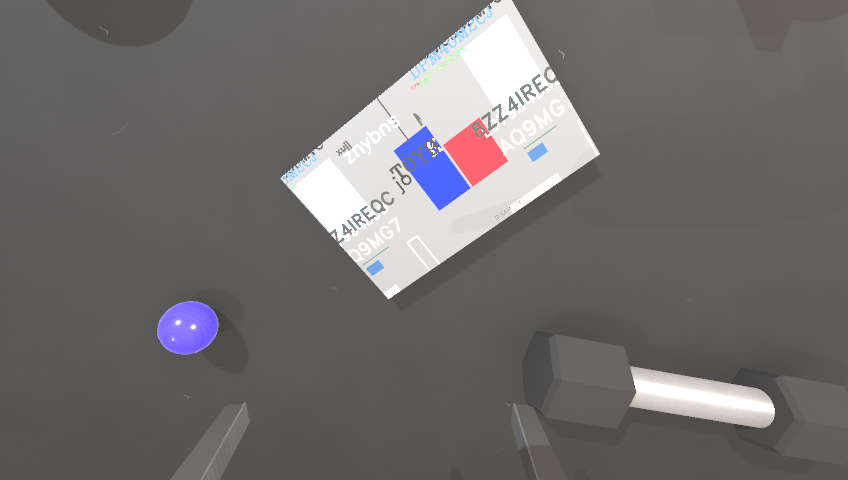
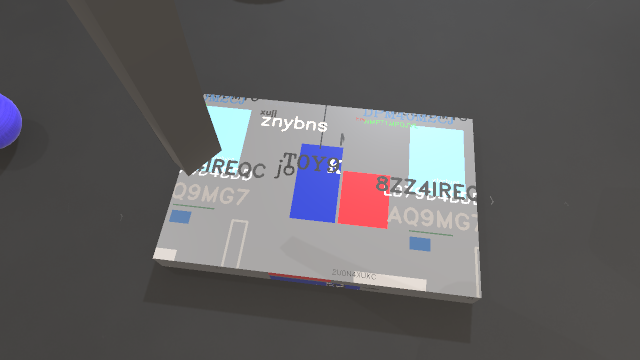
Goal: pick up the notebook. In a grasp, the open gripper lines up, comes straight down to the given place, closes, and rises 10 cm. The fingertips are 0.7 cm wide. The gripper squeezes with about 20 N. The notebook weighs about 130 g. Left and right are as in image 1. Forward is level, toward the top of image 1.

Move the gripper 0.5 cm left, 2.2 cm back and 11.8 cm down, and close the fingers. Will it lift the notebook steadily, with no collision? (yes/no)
no

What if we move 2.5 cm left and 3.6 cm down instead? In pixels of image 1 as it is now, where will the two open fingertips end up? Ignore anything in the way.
(221, 339) and (424, 340)

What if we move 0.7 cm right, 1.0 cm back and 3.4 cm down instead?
(307, 362) and (506, 363)

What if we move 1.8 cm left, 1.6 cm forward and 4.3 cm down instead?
(241, 292) and (442, 294)

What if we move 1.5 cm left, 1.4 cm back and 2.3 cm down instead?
(238, 395) and (452, 395)

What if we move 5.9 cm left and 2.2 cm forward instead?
(14, 350) and (303, 352)

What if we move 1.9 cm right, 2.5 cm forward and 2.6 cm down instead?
(326, 293) and (556, 295)

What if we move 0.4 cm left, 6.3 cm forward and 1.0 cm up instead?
(156, 213) and (526, 217)

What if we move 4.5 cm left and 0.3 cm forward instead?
(88, 405) and (357, 406)
